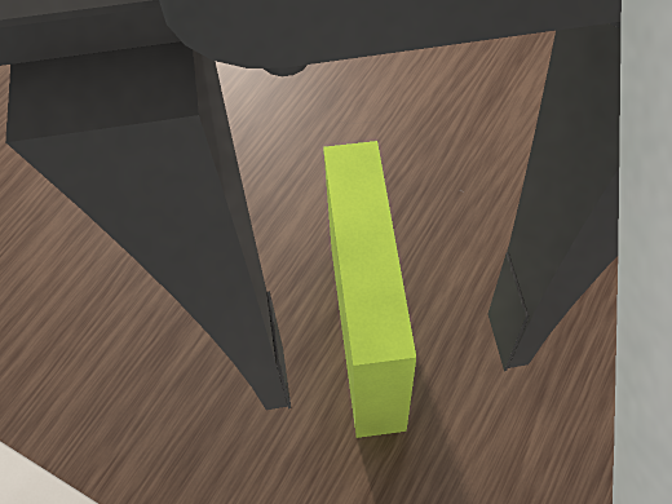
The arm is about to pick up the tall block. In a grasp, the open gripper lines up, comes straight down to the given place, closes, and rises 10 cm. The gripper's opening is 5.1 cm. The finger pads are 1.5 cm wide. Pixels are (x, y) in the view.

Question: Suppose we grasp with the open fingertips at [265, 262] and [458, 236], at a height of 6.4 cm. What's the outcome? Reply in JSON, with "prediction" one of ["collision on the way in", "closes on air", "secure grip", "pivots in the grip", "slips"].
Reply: {"prediction": "closes on air"}
